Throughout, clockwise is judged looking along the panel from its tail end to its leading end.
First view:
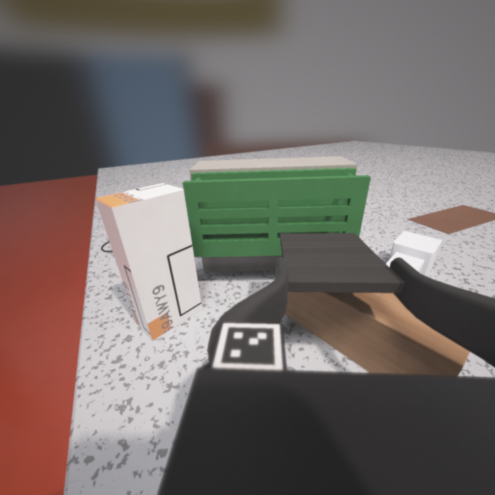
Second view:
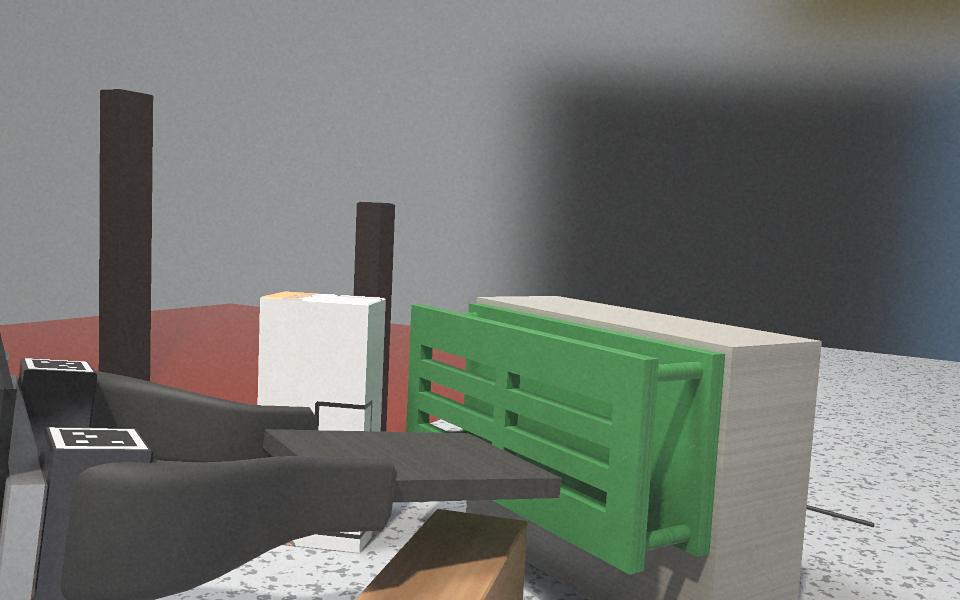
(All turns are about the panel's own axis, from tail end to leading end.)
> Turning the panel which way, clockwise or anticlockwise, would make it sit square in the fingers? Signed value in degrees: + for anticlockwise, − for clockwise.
0
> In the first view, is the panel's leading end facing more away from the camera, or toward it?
away
